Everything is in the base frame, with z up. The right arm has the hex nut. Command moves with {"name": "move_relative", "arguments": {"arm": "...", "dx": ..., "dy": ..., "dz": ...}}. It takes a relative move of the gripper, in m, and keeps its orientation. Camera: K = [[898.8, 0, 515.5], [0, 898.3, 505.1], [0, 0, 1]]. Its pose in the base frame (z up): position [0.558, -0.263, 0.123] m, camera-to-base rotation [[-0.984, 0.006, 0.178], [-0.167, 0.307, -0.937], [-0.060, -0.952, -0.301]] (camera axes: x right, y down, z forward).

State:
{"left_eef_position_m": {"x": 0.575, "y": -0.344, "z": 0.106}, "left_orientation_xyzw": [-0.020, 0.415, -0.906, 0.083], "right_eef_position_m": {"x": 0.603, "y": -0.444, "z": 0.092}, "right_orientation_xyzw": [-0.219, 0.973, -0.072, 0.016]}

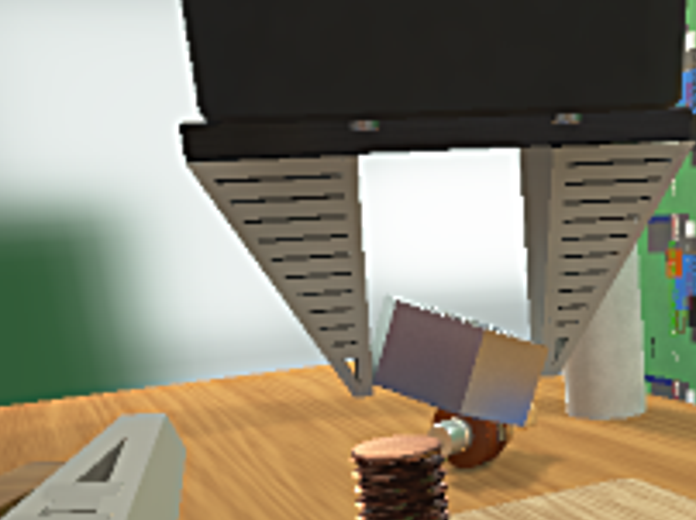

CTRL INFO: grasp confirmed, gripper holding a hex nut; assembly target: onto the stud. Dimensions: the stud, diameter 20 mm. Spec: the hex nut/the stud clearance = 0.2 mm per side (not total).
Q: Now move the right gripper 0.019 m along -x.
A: {"name": "move_relative", "arguments": {"arm": "right", "dx": -0.019, "dy": 0.000, "dz": 0.000}}
